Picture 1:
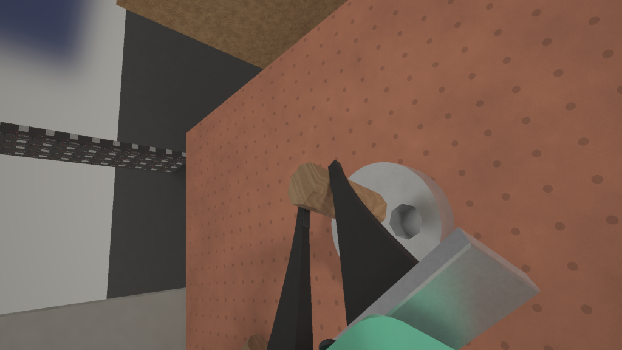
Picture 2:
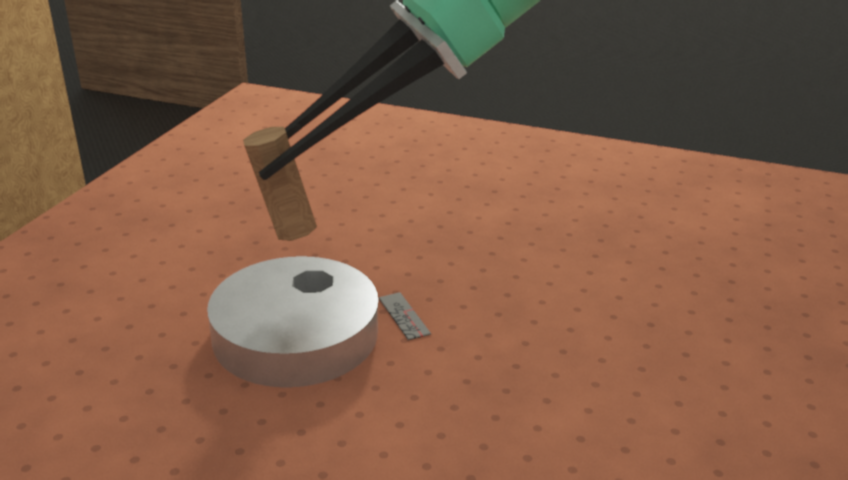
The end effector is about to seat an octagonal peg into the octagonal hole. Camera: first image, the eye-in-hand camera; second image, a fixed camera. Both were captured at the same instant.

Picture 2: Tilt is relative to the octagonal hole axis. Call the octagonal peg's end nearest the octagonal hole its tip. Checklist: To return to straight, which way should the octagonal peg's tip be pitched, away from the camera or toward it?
The tip should be pitched 3° away from the camera.
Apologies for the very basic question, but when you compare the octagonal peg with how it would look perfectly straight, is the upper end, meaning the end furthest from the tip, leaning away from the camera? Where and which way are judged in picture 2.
Yes
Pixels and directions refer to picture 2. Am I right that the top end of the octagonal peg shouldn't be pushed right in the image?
No
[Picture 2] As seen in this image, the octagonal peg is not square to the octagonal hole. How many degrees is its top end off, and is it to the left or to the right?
14 degrees, to the left
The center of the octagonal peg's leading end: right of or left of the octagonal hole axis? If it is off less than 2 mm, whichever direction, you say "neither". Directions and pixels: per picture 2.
Left
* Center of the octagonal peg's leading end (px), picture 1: (371,211)
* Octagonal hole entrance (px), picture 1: (405,221)
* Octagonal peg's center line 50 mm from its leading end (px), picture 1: (320,190)
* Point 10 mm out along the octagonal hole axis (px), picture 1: (398,221)
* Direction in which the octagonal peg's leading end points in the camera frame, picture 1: [0.75, 0.32, 0.57]
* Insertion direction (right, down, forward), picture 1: [0.71, 0.11, 0.70]
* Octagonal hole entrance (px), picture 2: (313,281)
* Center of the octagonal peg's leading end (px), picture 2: (296,229)
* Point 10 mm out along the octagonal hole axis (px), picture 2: (312,268)
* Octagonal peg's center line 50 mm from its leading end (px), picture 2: (272,158)
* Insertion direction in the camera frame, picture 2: [-0.02, 0.86, 0.51]
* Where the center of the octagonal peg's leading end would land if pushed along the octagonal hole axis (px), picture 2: (300,281)
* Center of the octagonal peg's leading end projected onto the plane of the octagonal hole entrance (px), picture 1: (399,212)
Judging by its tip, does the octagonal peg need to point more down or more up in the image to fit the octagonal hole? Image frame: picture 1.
up
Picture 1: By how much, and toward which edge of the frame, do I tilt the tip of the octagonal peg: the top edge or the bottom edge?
13° toward the top edge
